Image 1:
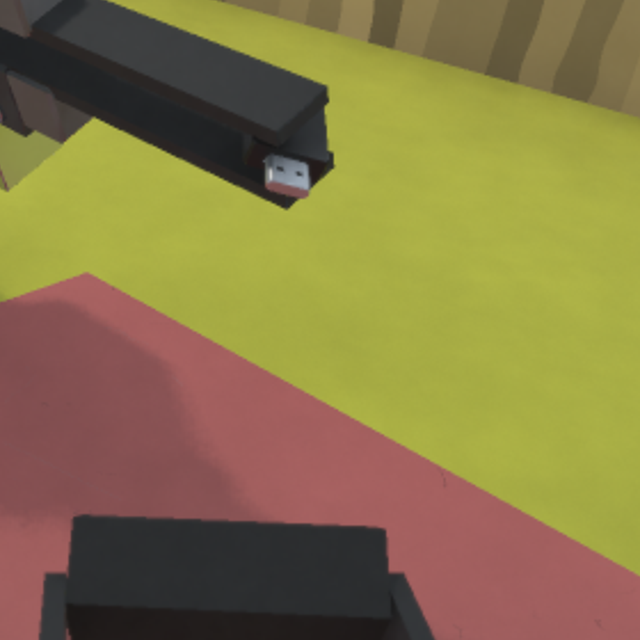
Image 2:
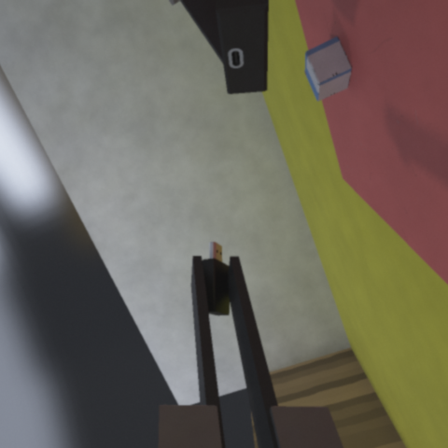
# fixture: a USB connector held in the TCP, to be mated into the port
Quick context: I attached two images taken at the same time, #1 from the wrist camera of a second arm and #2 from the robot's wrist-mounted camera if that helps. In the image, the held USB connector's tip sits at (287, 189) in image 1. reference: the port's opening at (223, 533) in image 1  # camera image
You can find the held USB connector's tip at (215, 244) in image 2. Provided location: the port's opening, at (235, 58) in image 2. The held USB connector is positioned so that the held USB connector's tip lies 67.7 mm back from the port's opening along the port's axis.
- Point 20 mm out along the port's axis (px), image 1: (226, 428)
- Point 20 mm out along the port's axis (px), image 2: (234, 108)
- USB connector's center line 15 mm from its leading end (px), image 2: (216, 284)
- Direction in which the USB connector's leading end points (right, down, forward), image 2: [0.01, -0.98, 0.18]
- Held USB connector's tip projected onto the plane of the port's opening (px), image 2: (221, 76)
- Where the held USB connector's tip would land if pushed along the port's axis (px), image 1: (291, 514)
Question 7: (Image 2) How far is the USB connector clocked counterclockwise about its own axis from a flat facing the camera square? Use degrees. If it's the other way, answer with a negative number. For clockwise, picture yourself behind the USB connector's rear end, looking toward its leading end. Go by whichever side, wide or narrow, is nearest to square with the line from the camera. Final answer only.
+22
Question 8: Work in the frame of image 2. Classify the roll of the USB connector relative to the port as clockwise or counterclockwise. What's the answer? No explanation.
Counterclockwise
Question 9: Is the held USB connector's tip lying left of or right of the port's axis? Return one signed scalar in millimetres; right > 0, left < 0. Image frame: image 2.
-5.3
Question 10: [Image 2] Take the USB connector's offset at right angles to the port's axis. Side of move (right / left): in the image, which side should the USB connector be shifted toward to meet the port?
Right
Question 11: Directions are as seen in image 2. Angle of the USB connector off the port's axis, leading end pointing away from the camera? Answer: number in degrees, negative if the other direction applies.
+1
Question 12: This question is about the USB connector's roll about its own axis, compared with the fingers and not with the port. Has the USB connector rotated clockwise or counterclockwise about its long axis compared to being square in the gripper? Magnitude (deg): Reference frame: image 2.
29 degrees counterclockwise
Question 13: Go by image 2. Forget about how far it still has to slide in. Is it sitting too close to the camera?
No
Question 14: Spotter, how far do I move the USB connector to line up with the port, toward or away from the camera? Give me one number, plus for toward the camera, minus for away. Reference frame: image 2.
+10.2 mm
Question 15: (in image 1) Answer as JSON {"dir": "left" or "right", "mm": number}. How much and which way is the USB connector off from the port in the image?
{"dir": "right", "mm": 10.2}
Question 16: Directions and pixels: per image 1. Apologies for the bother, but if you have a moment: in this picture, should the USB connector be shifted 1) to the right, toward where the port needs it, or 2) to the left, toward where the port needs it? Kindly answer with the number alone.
2
